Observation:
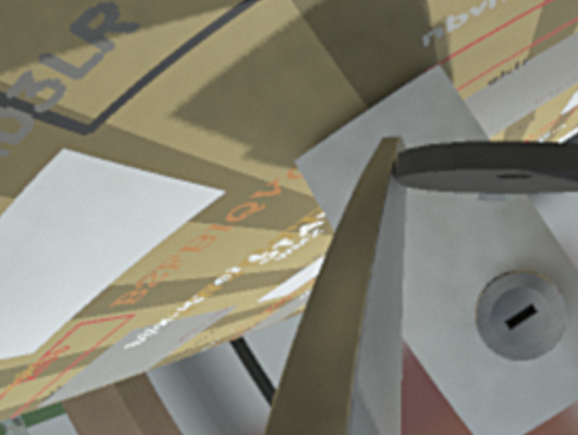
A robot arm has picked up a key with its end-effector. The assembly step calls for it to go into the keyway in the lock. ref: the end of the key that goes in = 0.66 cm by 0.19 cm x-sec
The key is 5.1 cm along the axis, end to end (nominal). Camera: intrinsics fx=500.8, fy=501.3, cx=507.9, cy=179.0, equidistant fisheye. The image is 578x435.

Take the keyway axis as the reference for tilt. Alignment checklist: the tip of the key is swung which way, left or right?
left
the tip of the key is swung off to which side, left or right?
left
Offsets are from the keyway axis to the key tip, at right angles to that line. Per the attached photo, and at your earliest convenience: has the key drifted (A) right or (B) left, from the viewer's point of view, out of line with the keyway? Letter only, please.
B
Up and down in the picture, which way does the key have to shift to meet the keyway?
Down
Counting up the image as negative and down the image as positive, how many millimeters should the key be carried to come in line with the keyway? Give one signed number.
+24.5 mm
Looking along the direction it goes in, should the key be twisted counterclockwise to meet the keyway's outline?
Yes.
